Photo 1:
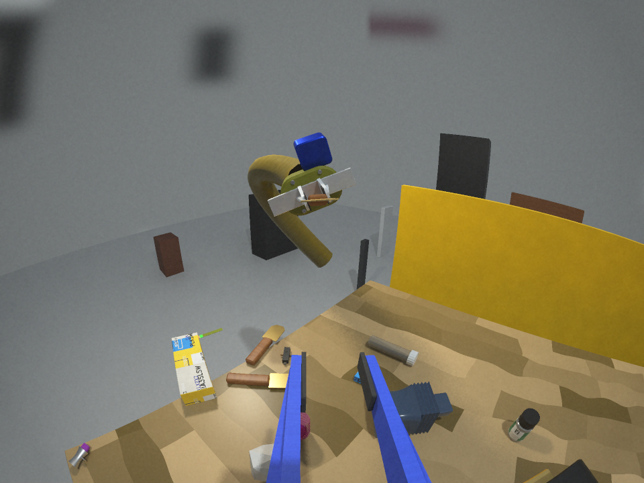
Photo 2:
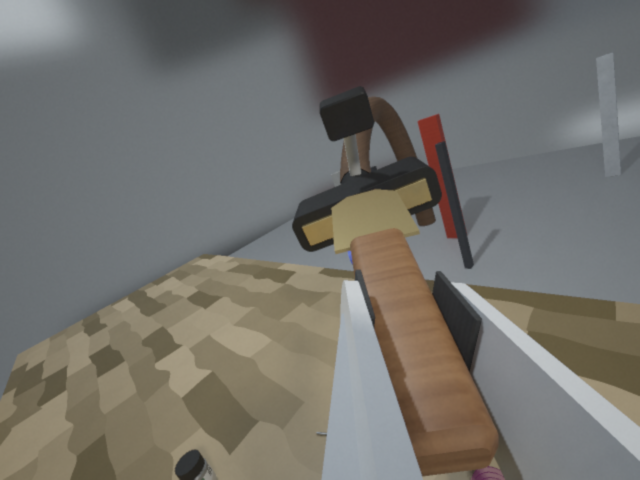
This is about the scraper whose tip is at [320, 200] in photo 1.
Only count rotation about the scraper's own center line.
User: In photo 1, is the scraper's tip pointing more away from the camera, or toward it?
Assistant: toward
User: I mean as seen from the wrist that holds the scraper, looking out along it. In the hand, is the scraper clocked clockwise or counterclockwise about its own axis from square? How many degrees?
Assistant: counterclockwise, 18°
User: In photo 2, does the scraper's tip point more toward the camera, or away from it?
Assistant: away
